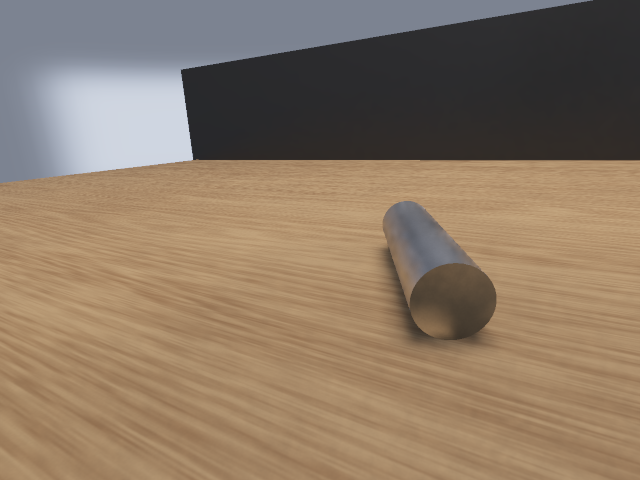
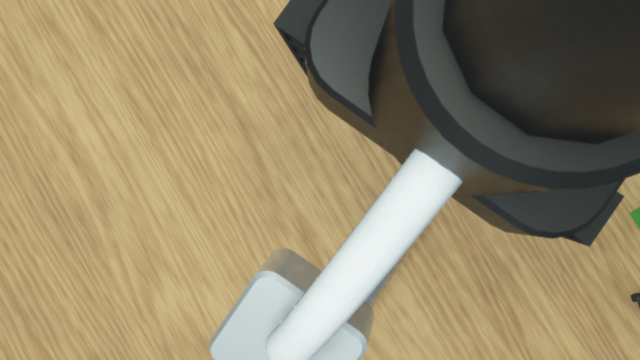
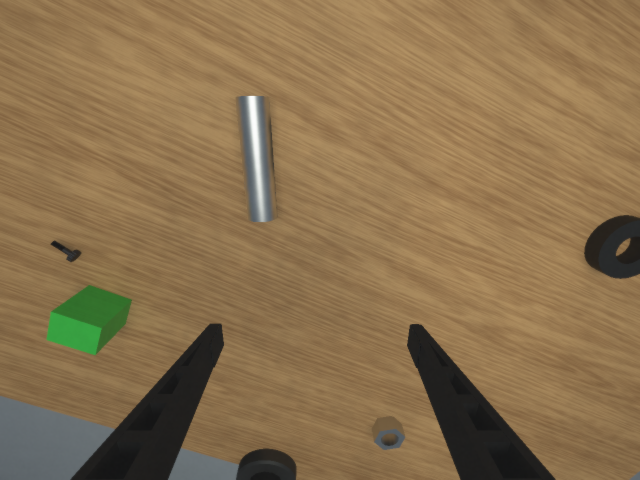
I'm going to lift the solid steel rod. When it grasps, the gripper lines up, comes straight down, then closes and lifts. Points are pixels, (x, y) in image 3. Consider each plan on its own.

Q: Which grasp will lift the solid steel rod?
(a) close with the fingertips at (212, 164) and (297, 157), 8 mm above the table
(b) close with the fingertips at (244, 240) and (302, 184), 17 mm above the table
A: (a)
